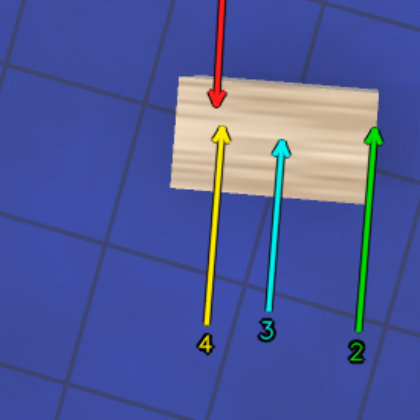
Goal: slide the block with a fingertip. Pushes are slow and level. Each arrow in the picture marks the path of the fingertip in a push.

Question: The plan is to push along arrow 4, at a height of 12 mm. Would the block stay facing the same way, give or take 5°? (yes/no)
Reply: no
